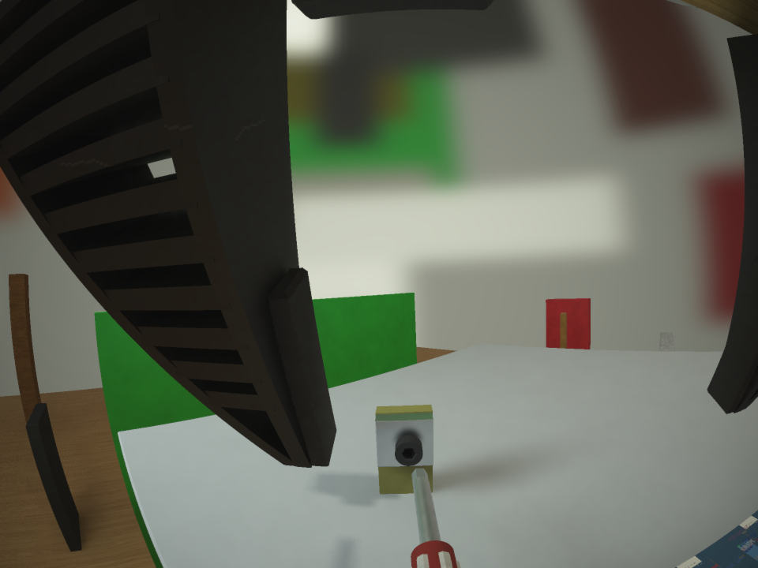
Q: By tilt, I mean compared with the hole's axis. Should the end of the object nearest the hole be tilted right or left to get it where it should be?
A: right

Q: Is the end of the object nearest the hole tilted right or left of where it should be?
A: left

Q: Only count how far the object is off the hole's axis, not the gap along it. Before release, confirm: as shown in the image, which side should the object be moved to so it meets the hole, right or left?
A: Left

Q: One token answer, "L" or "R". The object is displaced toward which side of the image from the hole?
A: R

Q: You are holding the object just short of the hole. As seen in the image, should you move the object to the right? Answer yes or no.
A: No

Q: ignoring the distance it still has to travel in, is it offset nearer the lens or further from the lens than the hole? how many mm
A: nearer the lens, 8.4 mm

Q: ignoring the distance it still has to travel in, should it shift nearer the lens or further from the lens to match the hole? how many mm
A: further from the lens, 8.4 mm
